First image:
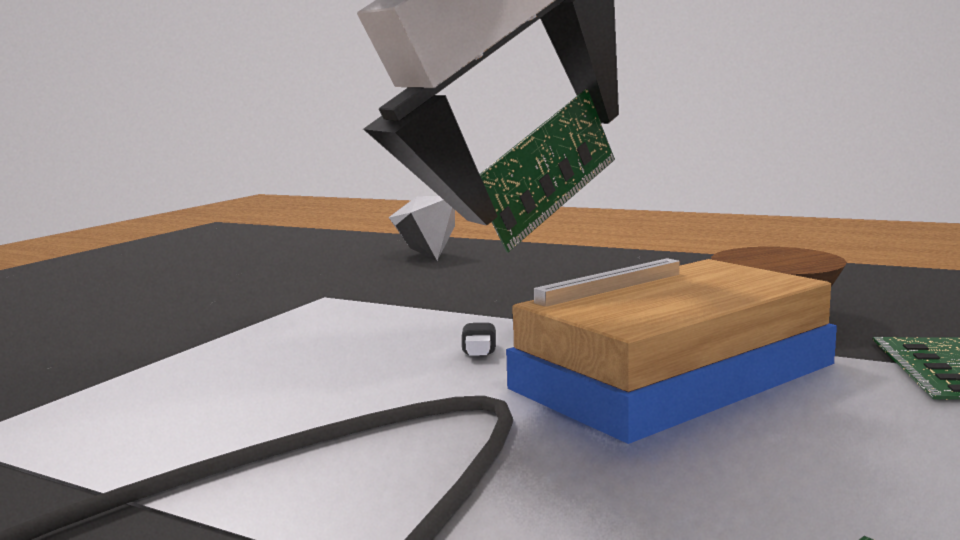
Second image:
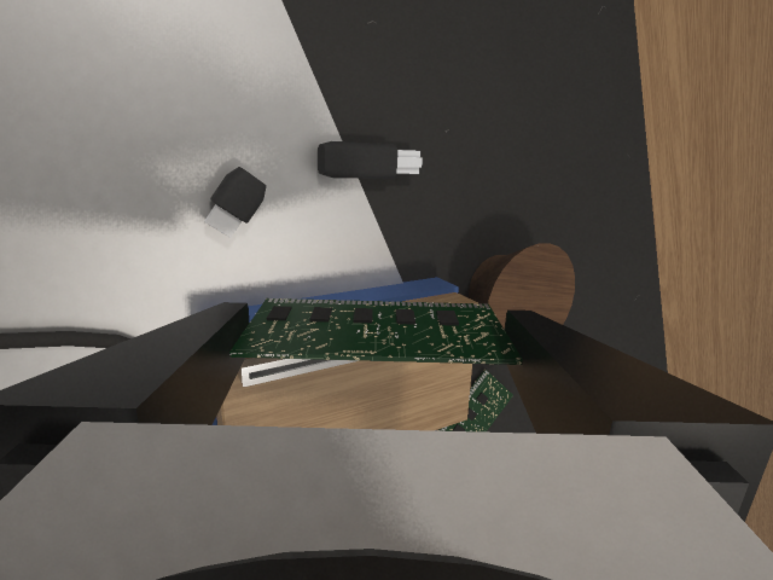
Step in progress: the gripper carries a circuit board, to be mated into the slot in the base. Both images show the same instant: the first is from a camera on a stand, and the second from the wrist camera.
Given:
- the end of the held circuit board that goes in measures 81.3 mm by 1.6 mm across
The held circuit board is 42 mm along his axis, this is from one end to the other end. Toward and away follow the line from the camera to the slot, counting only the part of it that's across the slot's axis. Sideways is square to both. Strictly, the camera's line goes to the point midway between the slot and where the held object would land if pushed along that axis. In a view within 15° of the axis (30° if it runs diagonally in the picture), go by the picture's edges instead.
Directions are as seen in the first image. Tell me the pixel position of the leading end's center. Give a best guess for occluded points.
(562, 204)
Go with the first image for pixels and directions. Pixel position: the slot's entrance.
(610, 273)
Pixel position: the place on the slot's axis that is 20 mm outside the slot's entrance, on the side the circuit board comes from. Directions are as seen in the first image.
(610, 232)
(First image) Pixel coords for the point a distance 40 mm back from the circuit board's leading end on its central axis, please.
(532, 136)
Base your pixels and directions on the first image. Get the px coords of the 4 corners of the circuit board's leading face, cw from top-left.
(509, 250), (610, 161), (613, 161), (511, 250)
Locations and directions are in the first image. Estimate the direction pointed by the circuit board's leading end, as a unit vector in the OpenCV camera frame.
[0.41, 0.77, 0.48]
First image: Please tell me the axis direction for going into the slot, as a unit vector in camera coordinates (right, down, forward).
[0.04, 0.97, 0.23]
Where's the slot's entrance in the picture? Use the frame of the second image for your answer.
(343, 355)
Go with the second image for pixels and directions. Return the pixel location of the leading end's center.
(377, 302)
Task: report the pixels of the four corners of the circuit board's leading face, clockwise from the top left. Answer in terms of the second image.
(271, 298), (483, 303), (483, 307), (271, 302)
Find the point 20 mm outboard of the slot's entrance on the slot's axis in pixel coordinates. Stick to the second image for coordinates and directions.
(362, 375)
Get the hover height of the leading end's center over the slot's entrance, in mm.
29.9 mm
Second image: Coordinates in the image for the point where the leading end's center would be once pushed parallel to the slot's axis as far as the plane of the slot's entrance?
(344, 280)
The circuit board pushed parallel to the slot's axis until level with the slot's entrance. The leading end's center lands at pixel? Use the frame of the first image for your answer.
(563, 262)
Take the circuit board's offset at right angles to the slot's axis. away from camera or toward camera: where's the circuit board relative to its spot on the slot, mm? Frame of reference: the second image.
toward camera, 24.3 mm
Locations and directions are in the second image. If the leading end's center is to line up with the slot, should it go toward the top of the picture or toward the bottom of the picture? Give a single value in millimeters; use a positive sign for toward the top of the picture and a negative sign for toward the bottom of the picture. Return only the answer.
-25.1
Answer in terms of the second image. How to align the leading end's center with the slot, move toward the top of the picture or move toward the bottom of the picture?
Down
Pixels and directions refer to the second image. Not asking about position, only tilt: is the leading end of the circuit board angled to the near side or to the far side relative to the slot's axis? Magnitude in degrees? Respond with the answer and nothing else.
Far side, 20°
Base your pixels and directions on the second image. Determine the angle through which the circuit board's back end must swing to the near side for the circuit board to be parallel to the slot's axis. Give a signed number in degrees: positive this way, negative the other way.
-20
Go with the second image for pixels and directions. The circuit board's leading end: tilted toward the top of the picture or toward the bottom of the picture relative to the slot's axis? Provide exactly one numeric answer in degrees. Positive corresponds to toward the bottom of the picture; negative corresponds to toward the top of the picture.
-21
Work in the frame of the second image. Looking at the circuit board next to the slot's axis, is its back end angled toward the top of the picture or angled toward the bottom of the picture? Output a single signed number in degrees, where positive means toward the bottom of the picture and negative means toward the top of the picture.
+21
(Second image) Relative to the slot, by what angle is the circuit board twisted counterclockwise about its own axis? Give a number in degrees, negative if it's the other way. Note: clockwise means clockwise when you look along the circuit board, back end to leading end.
0
